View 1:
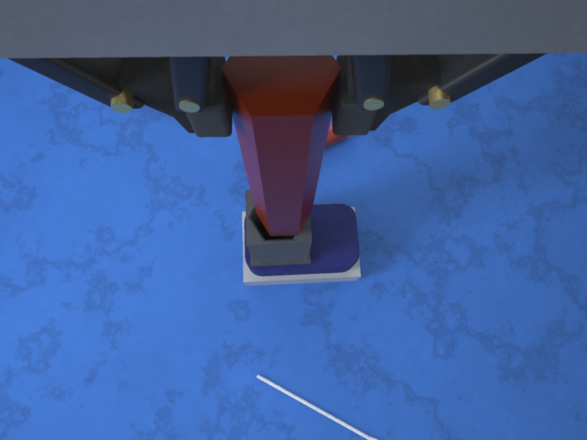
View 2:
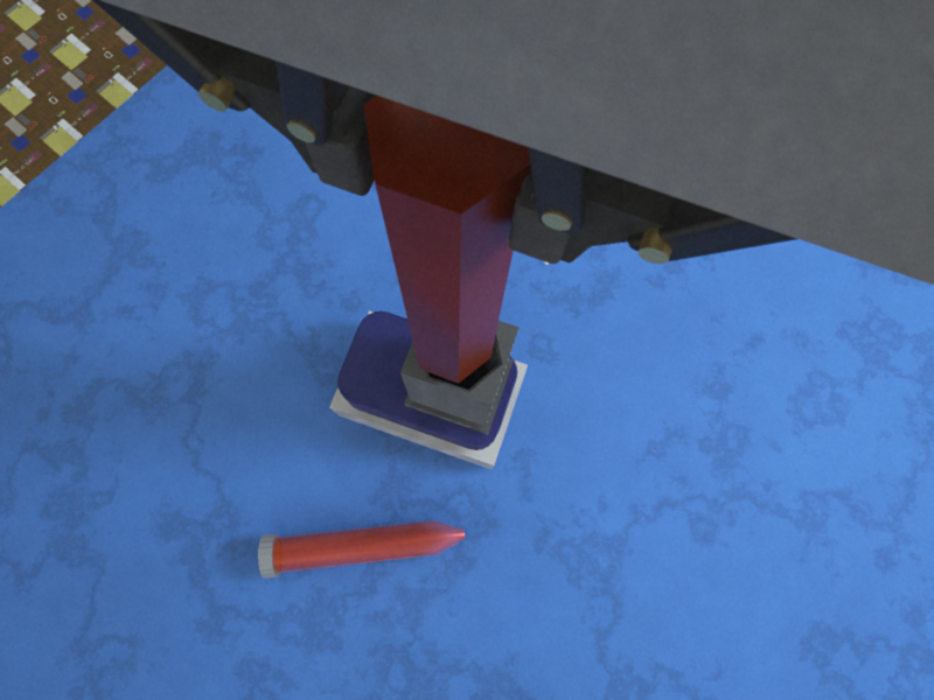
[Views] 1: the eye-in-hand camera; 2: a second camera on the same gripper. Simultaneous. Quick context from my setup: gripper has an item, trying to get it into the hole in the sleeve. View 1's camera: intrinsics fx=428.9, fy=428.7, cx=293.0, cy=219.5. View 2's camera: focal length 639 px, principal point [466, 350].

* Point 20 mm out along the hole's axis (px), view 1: [277, 204]
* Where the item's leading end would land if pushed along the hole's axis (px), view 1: [283, 215]
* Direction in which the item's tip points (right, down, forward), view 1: [-0.02, 0.26, 0.97]
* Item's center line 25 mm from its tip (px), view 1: [283, 196]
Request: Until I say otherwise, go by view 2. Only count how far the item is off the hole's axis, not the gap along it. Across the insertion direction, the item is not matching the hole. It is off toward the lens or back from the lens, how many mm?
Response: Back from the lens, 0.9 mm.
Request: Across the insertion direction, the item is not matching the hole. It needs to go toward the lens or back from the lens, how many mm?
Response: Toward the lens, 0.9 mm.
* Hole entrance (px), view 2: [460, 349]
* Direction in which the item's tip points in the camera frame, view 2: [-0.02, 0.26, 0.97]
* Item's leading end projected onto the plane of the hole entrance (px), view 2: [452, 347]
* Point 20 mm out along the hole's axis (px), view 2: [460, 333]
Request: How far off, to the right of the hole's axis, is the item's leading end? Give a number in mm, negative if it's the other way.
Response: -2.9
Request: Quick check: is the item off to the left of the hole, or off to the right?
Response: It's off to the left.
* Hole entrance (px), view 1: [278, 215]
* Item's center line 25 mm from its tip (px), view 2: [451, 320]
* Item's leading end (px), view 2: [451, 343]
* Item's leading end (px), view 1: [283, 212]
